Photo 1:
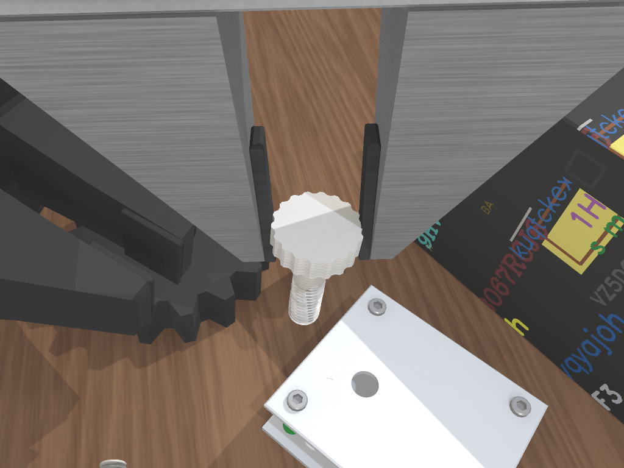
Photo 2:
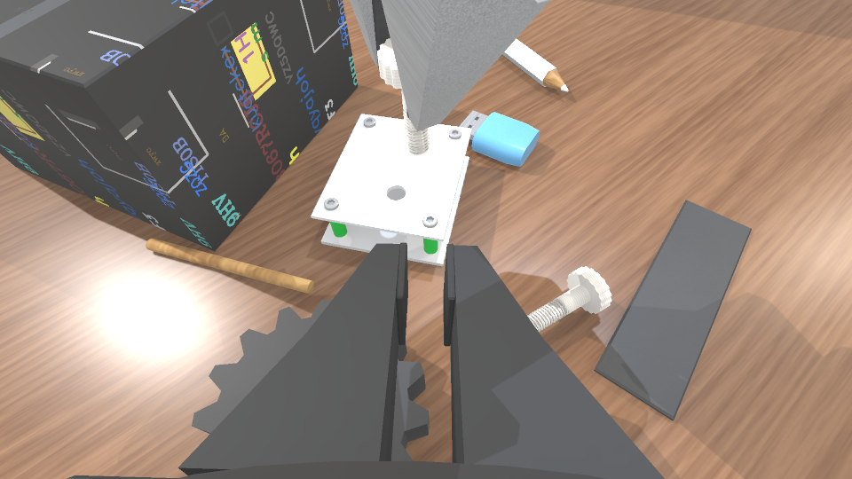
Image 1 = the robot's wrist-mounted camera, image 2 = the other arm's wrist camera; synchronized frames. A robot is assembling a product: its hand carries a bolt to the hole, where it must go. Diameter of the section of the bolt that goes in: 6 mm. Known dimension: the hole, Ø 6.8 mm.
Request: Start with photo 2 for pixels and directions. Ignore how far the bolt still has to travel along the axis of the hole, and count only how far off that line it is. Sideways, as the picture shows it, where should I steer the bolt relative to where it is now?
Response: Further left
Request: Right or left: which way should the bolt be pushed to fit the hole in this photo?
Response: It should be pushed to the left.
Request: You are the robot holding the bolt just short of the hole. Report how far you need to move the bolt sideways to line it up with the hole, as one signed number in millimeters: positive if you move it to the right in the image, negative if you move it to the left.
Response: -7 mm
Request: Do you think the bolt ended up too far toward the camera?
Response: Yes
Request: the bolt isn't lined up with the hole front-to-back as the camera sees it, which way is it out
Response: forward, toward the camera
